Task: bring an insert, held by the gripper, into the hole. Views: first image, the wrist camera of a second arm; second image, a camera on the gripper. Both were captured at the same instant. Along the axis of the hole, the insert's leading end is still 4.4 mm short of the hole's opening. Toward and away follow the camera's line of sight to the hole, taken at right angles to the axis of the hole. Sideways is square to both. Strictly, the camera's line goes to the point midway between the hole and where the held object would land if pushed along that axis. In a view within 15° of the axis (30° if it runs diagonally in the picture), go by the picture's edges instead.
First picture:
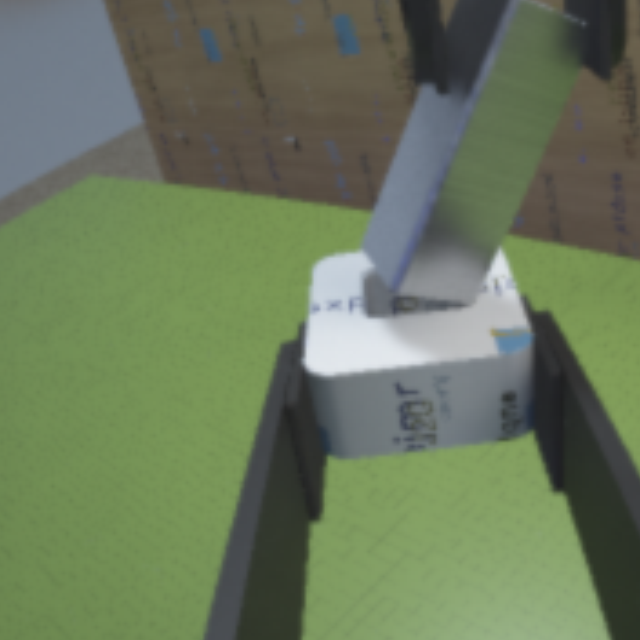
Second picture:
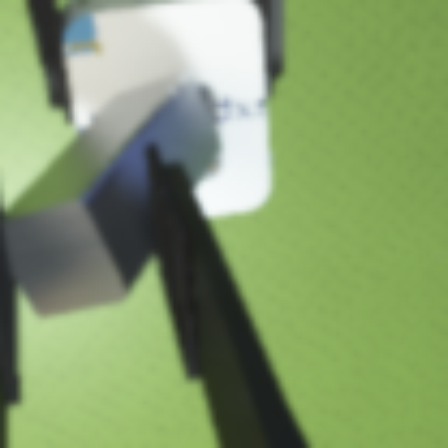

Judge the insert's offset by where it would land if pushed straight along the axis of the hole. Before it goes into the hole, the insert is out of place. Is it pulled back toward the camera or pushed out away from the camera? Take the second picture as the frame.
Pulled back
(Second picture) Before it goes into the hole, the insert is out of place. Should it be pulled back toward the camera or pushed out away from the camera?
Pushed out
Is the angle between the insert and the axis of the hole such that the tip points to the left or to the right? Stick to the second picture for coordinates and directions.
Right
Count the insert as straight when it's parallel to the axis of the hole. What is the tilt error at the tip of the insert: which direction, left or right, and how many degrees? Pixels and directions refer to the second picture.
Right, 26°
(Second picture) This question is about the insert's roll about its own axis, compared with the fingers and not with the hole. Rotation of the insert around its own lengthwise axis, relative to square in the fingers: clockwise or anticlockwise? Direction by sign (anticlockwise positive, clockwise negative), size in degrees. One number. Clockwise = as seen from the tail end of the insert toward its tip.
+20
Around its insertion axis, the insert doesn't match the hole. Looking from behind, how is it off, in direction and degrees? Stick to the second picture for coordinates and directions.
Counter-clockwise by 20°
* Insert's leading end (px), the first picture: (417, 273)
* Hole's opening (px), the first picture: (415, 286)
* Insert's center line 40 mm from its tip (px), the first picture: (514, 43)
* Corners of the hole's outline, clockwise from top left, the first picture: (363, 269), (462, 257), (474, 304), (364, 317)
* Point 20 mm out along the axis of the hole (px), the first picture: (402, 175)
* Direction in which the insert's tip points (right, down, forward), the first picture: [-0.34, 0.79, 0.51]
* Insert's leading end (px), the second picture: (168, 122)
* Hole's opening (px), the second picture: (169, 136)
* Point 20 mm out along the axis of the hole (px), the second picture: (187, 182)
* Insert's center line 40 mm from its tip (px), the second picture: (77, 236)
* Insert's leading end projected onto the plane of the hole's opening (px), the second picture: (164, 114)
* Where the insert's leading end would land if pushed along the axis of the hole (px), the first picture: (420, 297)
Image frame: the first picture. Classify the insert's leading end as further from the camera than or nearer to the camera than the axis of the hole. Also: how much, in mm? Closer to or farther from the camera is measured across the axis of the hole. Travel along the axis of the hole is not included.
Nearer, 4 mm
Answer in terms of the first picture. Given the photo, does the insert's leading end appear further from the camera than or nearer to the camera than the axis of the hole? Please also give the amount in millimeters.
Nearer, 4 mm
